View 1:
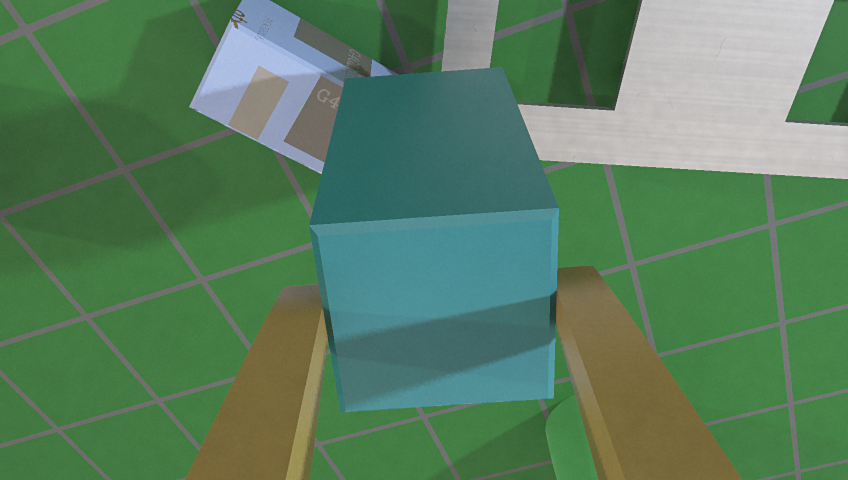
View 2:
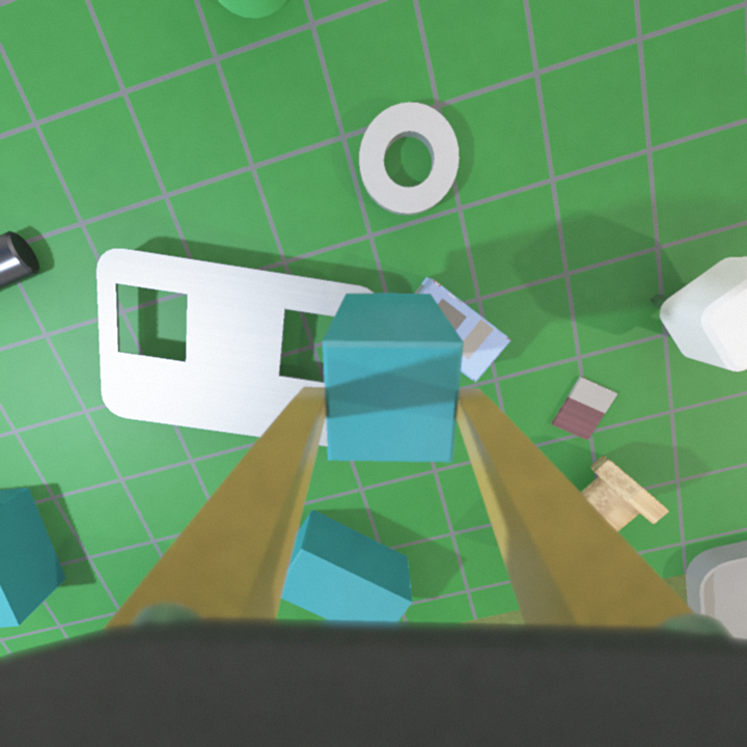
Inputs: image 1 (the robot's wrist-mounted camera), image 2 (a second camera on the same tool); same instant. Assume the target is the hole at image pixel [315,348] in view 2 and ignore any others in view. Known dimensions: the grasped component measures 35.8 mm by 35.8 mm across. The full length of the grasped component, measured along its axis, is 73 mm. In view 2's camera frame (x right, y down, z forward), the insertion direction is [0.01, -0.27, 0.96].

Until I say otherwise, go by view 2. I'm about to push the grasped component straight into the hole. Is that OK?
No. Tilt the grasped component's tail end 6° toward the top of the picture, pivoting on its tip. Roll it 8° clockwise, as seen from its tail end. Shift the grasped component 36.3 mm to the left and 12.5 mm toward the bottom of the picture. Then push it straight in.
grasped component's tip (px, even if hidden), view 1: [428, 144]
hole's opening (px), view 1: [562, 42]
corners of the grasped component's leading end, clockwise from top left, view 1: [351, 81], [496, 71], [498, 201], [367, 210]
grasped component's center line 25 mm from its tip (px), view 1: [431, 188]
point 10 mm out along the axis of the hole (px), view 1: [569, 57]
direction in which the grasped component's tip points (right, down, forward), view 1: [-0.02, -0.49, 0.87]
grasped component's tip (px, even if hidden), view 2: [387, 333]
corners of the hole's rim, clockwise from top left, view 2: [284, 308], [355, 319], [345, 386], [278, 376]
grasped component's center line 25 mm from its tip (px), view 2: [388, 351]
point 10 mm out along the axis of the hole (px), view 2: [312, 352]
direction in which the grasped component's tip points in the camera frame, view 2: [0.02, -0.37, 0.93]
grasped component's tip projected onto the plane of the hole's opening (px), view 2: [386, 324]
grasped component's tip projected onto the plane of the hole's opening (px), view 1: [426, 97]
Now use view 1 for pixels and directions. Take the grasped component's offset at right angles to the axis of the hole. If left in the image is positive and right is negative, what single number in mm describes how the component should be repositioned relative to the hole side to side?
-38.1 mm
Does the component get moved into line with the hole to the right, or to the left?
right
